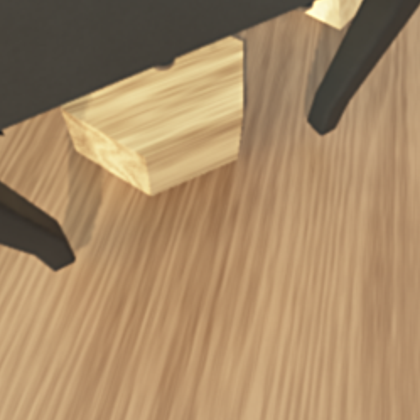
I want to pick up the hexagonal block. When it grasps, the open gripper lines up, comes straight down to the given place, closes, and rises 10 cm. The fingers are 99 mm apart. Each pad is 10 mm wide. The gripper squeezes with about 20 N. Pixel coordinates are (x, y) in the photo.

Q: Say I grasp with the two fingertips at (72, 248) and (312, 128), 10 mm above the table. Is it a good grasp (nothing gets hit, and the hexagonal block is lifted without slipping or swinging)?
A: No.
